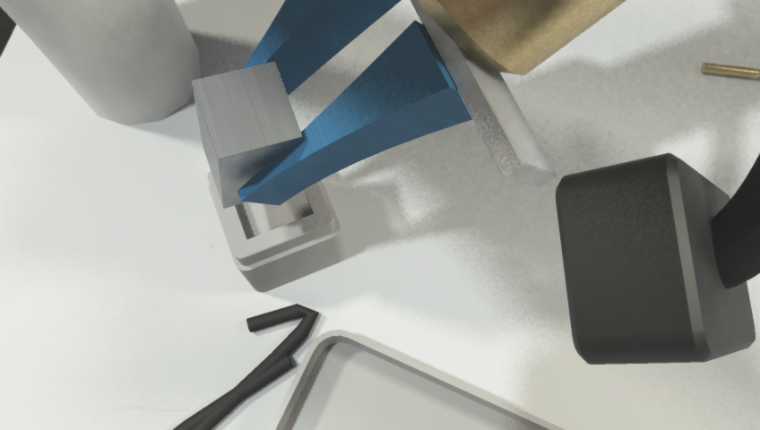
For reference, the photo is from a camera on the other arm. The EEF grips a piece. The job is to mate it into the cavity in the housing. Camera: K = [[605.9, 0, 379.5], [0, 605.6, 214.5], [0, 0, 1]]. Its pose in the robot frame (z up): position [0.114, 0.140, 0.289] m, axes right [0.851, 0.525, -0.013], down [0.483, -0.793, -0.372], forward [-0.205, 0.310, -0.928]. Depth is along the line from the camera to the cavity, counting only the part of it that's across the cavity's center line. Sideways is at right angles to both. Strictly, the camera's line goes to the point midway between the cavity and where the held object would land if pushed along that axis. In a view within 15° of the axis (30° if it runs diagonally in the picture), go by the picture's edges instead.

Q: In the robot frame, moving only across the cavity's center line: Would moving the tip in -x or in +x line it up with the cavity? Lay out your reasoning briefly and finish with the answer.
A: Move right ≈ 3.3 mm, along [0.52, 0.85, 0.00]
Move away from the camera ≈ -1.1 mm, along [-0.85, 0.52, 0.00]
x: 3.3 × 0.52 + -1.1 × -0.85 = 2.7 mm
Final answer: +x

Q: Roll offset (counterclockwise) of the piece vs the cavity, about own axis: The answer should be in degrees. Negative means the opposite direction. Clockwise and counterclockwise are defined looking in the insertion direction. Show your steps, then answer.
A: Across its tip, its midline runs from (213, 177) to (278, 159)
Matched to the cavity, that would run from (213, 178) to (278, 158)
So it's rolled about 1° clockwise
Final answer: -1

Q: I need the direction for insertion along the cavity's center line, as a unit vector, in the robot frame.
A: [0.00, 0.00, -1.00]

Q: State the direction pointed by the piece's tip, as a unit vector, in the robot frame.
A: [-0.26, -0.02, -0.97]

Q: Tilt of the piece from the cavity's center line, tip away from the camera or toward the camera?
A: Away

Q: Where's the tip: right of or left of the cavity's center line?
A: Left

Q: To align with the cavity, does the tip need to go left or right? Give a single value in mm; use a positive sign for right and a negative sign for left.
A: 3.3

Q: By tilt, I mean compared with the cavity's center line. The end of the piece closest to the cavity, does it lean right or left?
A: It leans left.

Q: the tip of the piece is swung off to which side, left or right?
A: left

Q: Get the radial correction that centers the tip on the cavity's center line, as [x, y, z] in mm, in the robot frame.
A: [2.6, 2.2, 0.0]

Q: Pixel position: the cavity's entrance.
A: (269, 196)

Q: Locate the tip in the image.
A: (246, 168)

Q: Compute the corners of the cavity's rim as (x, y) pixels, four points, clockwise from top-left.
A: (225, 179), (290, 155), (314, 213), (246, 239)

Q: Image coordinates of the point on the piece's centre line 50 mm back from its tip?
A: (247, 113)

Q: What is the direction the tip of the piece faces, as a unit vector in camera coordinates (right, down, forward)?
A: [-0.21, 0.25, 0.94]

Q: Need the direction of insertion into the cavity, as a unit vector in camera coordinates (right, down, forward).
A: [0.01, 0.37, 0.93]

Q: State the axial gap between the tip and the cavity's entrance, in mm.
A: 27.4 mm

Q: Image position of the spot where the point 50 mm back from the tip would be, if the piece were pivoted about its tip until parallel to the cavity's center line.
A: (209, 92)

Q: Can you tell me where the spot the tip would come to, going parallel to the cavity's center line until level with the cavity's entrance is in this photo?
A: (260, 197)
